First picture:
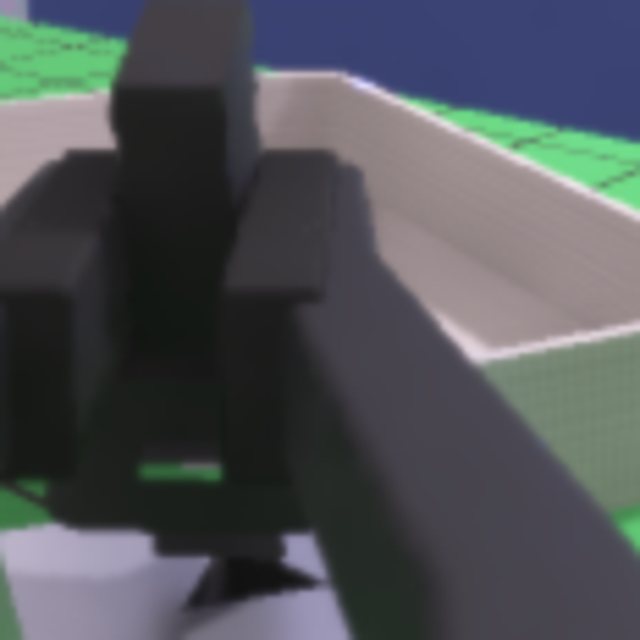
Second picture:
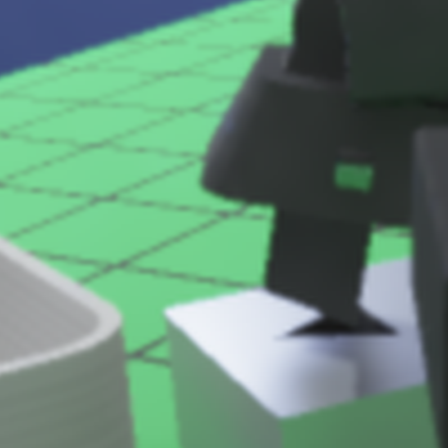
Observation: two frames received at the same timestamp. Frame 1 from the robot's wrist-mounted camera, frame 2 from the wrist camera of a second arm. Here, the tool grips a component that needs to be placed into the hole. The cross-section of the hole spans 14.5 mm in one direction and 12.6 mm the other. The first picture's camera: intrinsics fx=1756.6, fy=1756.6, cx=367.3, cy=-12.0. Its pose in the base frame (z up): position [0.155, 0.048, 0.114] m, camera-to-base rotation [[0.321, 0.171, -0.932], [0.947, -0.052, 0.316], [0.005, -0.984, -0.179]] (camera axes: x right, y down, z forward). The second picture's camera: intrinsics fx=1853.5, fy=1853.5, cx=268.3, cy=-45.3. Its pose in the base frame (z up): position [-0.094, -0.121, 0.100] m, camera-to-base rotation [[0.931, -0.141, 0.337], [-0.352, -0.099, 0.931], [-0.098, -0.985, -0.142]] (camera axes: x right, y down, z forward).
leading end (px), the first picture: (225, 532)
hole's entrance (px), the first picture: (246, 576)
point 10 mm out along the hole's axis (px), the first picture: (246, 488)
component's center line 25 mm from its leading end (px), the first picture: (208, 340)
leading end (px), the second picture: (323, 302)
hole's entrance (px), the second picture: (342, 323)
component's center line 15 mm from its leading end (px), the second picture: (343, 189)
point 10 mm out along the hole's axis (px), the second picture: (335, 248)
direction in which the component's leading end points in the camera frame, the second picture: [-0.16, 0.97, 0.17]
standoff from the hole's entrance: 3.9 mm
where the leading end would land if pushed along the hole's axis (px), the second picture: (326, 331)
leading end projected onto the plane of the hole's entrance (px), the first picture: (225, 565)

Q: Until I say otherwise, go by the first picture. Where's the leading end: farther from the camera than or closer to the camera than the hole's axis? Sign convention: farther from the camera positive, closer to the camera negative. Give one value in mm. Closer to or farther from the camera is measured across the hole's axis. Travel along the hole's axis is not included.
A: 2.4

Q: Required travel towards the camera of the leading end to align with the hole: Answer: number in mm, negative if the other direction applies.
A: 2.4

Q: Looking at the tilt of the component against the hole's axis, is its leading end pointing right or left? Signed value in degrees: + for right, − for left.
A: 3.4

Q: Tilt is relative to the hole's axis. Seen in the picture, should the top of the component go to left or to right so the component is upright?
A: right

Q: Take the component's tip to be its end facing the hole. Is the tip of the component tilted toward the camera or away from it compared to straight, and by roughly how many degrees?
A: Away from the camera, 14.3°

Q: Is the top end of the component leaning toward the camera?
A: Yes

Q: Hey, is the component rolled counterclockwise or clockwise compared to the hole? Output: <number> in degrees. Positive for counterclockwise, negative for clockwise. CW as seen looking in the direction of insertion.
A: -22.6

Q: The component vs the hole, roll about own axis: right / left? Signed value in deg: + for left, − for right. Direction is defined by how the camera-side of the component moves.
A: 22.6

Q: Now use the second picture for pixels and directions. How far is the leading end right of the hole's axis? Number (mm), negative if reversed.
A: -2.1

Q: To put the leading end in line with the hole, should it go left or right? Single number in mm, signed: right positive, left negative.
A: 2.1
